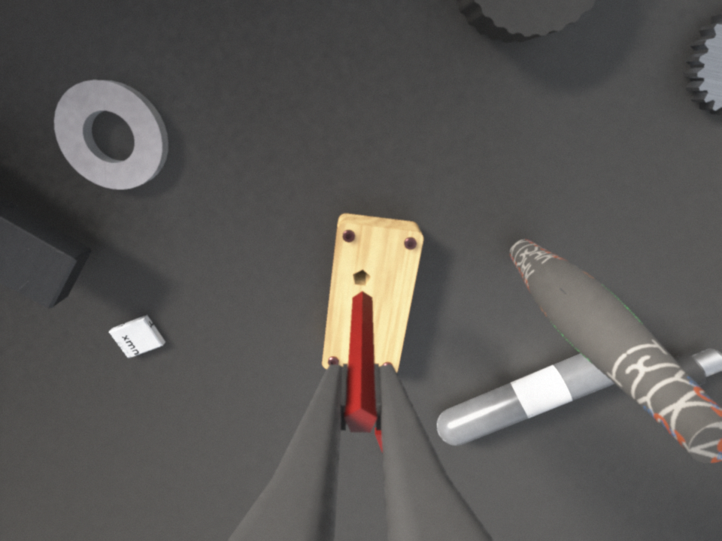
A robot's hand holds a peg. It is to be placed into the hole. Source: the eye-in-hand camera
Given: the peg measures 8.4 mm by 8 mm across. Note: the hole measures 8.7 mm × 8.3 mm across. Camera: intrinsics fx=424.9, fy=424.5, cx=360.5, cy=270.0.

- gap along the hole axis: 25 mm
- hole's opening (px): (361, 278)
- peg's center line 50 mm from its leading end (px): (361, 374)

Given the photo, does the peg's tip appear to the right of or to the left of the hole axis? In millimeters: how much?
0 mm
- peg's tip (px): (362, 300)
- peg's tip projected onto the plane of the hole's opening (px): (361, 276)

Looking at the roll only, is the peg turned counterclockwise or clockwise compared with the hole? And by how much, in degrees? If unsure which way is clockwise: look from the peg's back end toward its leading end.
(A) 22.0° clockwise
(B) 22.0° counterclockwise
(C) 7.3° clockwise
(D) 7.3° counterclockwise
D
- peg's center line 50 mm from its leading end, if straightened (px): (363, 375)

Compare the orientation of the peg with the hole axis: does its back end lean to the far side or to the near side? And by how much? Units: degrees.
near side, 0.3°
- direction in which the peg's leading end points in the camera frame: [0.01, -0.39, 0.92]
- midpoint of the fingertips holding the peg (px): (360, 375)
